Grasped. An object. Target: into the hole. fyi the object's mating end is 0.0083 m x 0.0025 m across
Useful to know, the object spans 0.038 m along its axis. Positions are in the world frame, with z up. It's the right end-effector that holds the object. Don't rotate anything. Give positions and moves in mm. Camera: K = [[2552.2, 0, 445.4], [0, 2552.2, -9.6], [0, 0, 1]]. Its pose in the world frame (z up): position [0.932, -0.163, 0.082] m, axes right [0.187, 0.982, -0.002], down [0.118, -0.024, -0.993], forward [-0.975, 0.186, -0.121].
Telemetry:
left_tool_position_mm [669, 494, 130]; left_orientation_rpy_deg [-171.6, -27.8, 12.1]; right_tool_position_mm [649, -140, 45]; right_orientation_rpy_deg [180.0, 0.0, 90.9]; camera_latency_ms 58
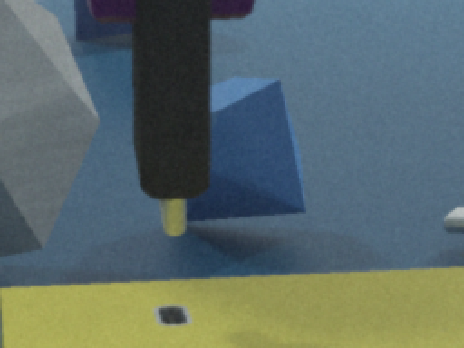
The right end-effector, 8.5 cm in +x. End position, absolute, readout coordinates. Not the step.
[734, -140, 45]
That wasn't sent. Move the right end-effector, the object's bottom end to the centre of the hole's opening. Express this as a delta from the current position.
[0, 0, -12]
